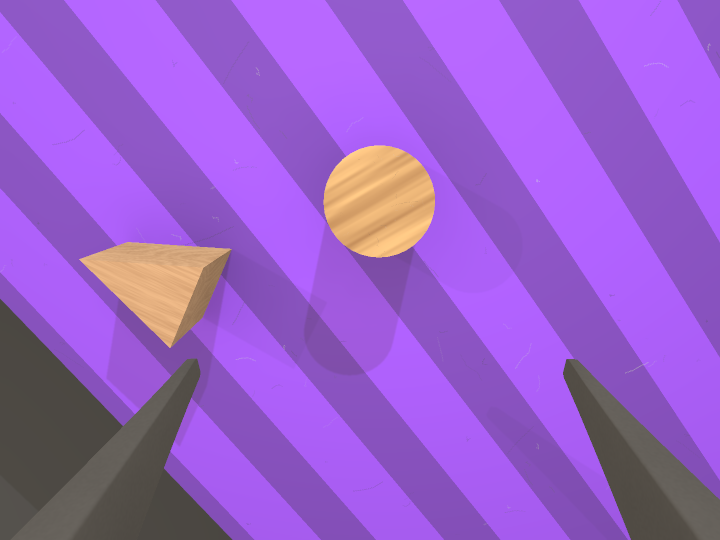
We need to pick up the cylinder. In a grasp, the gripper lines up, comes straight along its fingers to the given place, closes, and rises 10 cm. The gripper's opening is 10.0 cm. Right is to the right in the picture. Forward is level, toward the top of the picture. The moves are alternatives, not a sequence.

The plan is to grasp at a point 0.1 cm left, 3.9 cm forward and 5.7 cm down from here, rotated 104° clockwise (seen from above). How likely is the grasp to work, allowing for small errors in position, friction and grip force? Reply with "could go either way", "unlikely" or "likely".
likely

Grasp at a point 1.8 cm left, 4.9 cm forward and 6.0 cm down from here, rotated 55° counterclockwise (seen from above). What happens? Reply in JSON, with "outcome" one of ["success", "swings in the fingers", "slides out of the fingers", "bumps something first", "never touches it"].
{"outcome": "slides out of the fingers"}

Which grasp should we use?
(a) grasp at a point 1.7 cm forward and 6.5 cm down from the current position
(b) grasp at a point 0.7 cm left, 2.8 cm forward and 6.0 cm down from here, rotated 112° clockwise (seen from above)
(b)

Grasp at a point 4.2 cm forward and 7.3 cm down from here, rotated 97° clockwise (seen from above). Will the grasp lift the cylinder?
Yes.

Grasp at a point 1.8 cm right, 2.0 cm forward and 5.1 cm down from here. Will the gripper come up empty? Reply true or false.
true

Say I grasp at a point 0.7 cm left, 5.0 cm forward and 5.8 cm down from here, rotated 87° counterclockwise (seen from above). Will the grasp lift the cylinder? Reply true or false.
true

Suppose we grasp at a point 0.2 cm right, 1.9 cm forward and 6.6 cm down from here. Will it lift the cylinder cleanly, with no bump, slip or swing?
No

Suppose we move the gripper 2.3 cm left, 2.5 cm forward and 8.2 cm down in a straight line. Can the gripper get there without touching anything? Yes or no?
No

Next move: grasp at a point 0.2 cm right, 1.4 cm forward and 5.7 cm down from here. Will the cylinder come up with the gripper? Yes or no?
No

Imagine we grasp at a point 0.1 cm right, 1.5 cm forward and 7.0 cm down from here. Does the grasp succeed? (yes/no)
no
